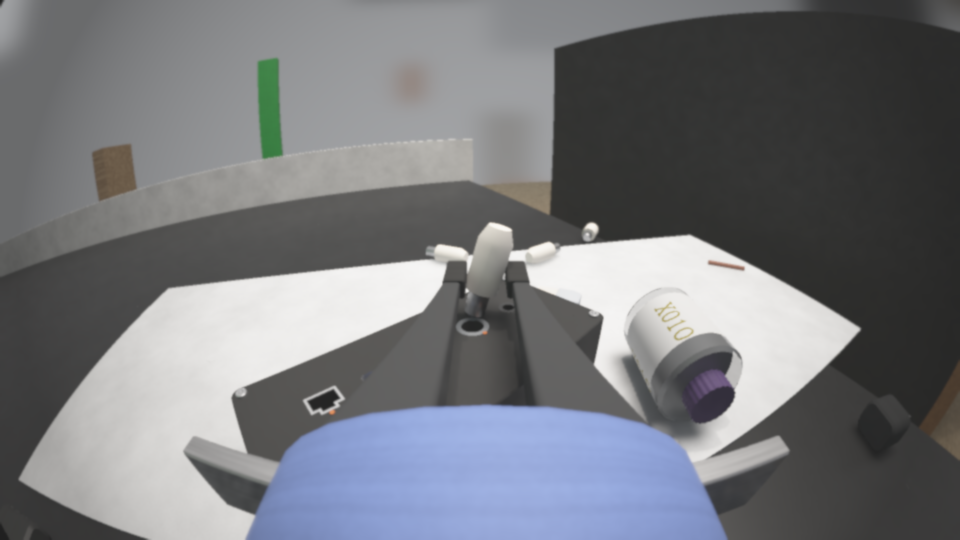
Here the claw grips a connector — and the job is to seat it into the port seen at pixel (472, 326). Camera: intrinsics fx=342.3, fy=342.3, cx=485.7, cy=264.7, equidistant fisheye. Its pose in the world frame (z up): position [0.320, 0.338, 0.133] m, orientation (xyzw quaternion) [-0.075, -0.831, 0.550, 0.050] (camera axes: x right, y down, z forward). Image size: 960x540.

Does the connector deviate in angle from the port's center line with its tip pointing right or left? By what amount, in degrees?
left, 16.4 degrees
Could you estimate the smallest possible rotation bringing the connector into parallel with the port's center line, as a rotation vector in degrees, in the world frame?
[-2, 17, 0]
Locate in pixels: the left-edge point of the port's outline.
(461, 326)
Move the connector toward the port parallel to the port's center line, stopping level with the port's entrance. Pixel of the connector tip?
(473, 316)
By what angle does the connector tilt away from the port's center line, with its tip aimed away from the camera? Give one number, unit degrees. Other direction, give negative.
-4.4
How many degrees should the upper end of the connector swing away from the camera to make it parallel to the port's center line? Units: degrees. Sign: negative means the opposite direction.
-4.4
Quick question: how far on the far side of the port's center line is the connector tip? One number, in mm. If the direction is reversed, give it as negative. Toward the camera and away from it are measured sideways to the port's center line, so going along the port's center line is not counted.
9.1
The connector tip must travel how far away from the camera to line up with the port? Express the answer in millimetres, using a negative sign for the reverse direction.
-9.1
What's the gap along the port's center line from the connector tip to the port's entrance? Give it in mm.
1.2 mm
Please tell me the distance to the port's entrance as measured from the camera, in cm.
16.4 cm
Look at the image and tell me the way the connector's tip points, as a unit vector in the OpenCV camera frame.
[-0.28, 0.91, 0.29]
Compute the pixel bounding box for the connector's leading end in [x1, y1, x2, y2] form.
[466, 310, 480, 318]
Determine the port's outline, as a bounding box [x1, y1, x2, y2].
[461, 320, 483, 332]
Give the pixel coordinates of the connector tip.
(473, 314)
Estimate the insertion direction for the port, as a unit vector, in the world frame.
[0.00, 0.00, -1.00]
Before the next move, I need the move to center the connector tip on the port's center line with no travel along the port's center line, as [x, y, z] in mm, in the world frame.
[1.8, 9.0, 0.0]
